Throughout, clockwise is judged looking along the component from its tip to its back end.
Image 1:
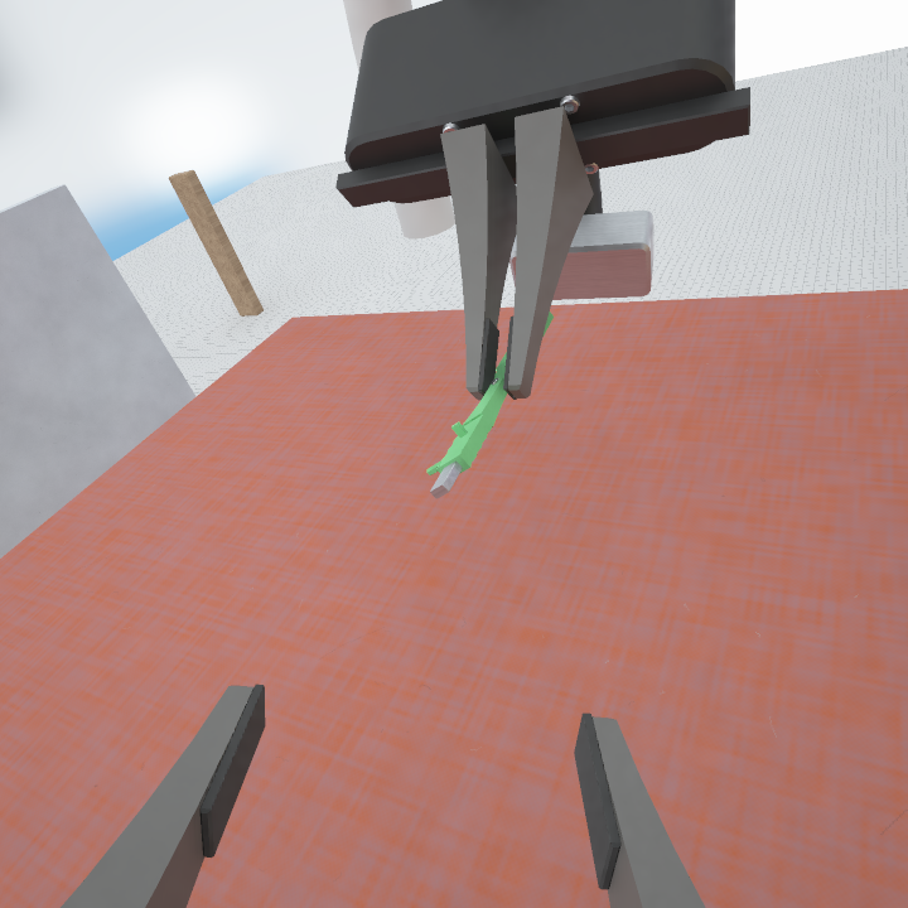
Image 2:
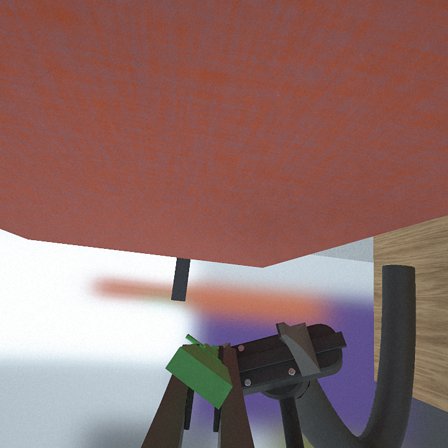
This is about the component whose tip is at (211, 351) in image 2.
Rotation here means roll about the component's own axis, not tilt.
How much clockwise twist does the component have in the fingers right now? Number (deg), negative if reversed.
-29

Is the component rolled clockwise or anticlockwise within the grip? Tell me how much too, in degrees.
29 deg anticlockwise

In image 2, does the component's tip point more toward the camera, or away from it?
away
